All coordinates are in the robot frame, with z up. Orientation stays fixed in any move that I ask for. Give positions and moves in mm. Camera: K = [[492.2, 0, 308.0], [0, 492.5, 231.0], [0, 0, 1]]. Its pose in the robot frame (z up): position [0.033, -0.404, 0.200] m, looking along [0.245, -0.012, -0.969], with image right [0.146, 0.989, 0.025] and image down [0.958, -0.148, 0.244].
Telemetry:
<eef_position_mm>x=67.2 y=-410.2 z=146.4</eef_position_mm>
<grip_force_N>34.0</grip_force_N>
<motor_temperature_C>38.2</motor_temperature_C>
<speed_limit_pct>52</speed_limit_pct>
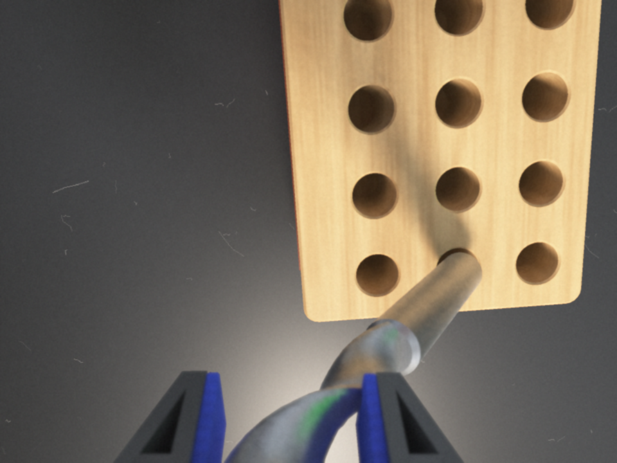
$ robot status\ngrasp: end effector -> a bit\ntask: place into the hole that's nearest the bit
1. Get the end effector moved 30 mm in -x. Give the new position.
x=37.2 y=-410.2 z=146.4
